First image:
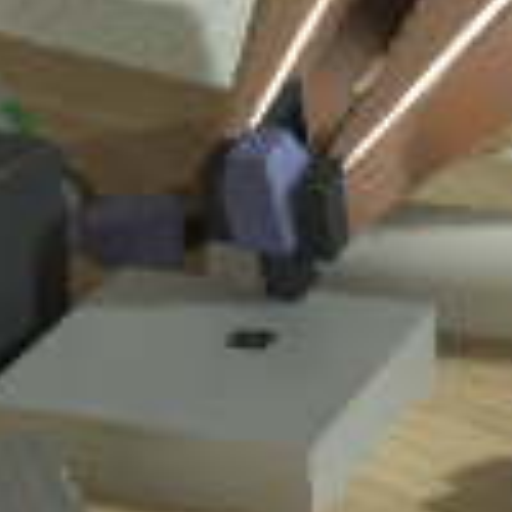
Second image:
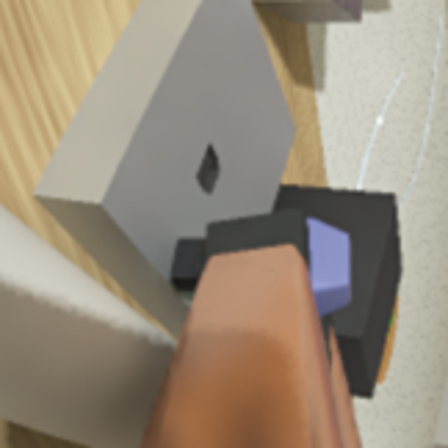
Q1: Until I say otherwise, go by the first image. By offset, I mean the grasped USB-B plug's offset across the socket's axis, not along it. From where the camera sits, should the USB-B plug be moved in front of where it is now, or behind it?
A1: in front
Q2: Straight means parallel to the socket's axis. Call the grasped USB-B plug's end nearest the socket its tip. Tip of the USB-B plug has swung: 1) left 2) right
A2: 2
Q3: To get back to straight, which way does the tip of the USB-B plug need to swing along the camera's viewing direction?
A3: Toward the camera
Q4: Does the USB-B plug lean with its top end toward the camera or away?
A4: toward
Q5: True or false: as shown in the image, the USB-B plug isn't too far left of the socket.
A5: True
